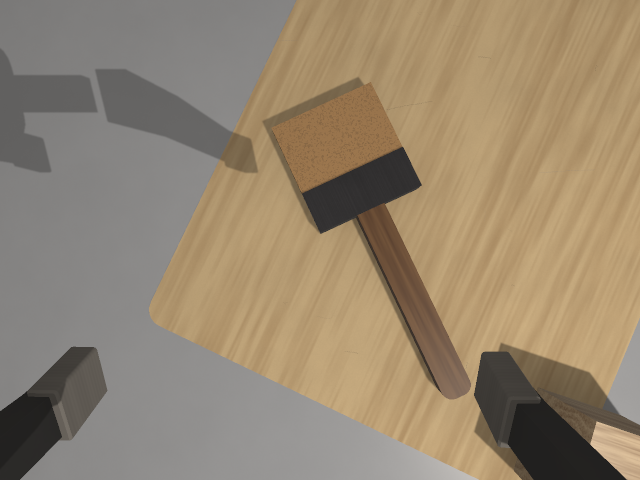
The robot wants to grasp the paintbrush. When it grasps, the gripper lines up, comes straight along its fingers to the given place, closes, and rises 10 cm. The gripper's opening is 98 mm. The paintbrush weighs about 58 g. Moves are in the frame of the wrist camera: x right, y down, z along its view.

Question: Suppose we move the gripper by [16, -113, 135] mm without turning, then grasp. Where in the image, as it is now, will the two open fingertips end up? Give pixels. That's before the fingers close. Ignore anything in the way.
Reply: [251, 110] and [412, 110]

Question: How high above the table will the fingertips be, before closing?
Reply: 13 mm

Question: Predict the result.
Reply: It slips out as the fingers close.

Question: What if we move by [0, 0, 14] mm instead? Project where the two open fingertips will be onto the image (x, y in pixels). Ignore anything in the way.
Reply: [129, 353] and [457, 357]
